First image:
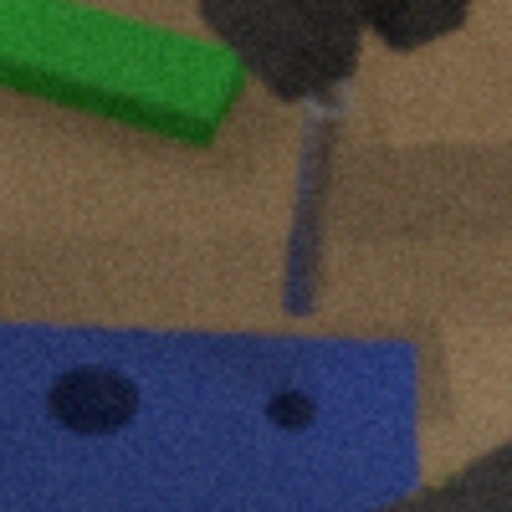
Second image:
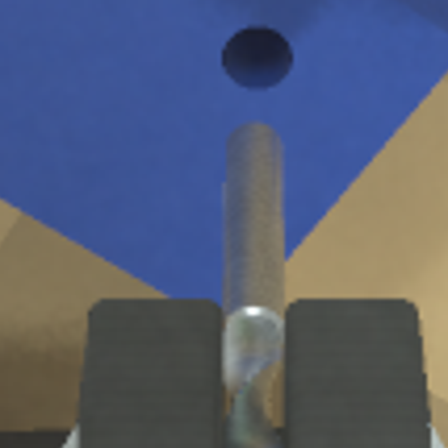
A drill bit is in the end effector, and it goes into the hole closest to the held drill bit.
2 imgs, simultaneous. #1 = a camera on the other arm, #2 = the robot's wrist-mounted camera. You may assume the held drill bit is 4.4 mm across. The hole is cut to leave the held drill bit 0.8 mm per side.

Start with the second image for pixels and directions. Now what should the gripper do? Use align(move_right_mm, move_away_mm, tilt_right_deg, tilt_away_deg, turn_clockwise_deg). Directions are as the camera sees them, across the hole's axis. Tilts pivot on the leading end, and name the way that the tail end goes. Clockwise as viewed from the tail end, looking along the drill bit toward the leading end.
align(0.3, 0.4, 0, 0, 0)

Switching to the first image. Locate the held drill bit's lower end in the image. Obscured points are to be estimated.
(300, 305)

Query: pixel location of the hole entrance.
(291, 410)

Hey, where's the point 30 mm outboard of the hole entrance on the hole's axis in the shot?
(320, 203)

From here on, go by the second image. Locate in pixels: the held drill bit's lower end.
(253, 144)

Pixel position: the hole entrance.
(257, 58)

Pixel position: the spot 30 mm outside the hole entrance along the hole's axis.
(258, 242)

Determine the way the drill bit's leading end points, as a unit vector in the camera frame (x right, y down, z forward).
[0.00, -0.54, 0.84]

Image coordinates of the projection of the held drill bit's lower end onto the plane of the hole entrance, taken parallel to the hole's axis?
(253, 54)

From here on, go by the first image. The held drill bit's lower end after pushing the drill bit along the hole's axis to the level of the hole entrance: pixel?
(286, 409)
